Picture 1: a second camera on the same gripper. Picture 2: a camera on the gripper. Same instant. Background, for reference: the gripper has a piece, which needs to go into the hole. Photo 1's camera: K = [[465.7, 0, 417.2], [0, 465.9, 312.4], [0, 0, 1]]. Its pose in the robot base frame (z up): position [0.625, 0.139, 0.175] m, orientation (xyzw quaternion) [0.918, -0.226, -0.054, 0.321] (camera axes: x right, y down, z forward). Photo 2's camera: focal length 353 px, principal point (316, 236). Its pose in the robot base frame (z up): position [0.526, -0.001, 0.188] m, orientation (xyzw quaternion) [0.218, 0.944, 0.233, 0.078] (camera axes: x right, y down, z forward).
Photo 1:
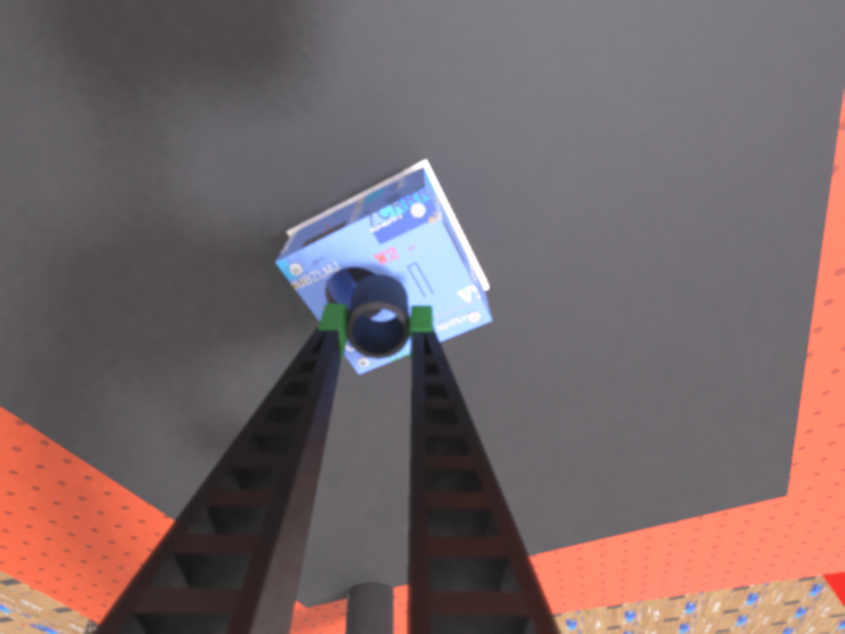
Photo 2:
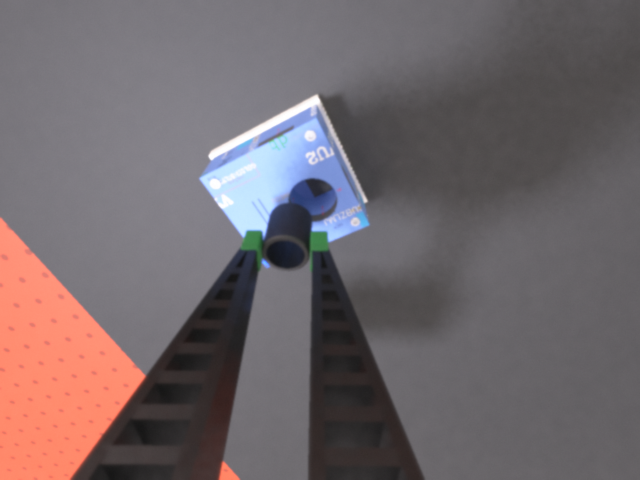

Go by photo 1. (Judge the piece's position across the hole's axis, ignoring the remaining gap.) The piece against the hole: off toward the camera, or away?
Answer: toward the camera
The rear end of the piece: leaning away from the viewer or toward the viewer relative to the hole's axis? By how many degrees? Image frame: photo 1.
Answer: Toward, 7°
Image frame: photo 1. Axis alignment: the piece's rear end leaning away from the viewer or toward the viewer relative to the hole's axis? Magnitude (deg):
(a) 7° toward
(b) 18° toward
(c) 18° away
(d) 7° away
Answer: a
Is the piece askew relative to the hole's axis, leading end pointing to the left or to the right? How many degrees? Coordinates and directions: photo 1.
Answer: Left, 1°
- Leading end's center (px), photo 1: (380, 300)
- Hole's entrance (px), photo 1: (356, 294)
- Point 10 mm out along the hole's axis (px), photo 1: (353, 308)
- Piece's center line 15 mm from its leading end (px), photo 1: (378, 319)
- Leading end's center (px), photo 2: (290, 220)
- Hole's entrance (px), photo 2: (312, 200)
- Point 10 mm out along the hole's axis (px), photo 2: (312, 211)
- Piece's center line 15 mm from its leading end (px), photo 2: (287, 241)
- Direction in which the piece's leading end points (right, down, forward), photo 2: [0.04, -0.64, 0.77]
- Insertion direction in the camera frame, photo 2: [0.00, -0.55, 0.83]
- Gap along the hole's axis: 11.5 mm
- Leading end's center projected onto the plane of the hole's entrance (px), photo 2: (292, 208)
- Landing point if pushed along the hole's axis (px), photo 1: (382, 284)
